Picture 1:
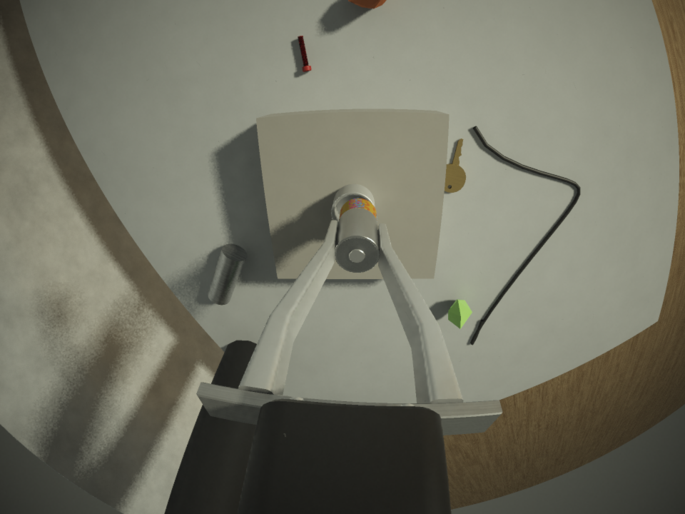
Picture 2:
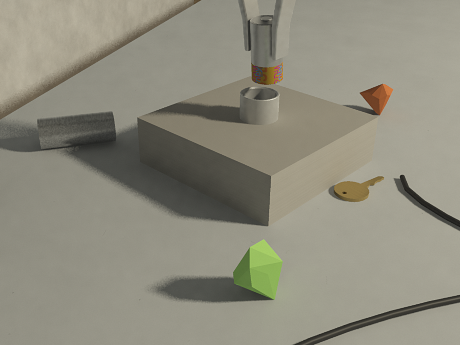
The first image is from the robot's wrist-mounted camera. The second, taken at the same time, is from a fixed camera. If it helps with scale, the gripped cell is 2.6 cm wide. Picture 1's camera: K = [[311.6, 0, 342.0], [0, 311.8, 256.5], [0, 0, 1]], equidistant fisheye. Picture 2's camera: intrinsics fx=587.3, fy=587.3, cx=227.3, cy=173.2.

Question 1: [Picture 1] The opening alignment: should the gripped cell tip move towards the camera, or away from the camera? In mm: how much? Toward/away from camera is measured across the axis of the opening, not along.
Away, 4.5 mm

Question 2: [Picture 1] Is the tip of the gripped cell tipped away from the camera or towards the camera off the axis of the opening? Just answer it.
Towards

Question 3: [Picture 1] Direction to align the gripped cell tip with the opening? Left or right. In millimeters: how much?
Left, 3.6 mm

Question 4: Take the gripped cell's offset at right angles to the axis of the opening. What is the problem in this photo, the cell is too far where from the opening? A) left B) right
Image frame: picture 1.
B

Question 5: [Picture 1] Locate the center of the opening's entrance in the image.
[353, 213]

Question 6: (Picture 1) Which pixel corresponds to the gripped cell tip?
[358, 214]

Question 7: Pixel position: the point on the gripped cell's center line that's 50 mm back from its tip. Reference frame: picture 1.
[356, 255]

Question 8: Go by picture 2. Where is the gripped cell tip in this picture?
[267, 78]

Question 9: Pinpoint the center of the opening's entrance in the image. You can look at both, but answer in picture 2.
[259, 93]

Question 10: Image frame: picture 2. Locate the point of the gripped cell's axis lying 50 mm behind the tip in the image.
[266, 19]

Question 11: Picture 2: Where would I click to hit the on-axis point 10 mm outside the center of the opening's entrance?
[260, 81]

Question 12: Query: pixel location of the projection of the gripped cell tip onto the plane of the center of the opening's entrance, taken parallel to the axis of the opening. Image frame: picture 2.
[266, 92]

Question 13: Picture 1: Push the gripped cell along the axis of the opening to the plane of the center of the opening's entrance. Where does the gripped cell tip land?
[358, 208]
